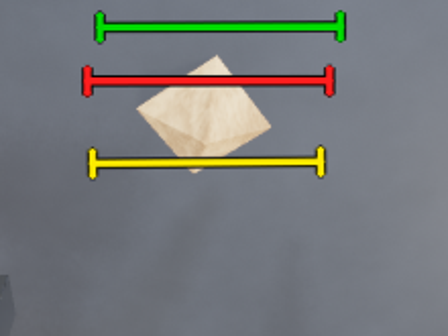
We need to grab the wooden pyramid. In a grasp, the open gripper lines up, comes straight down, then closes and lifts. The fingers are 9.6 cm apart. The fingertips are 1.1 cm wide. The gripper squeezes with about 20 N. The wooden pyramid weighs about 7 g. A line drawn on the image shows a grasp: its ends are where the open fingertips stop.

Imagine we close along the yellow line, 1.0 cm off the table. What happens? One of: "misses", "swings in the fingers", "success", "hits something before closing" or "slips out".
slips out
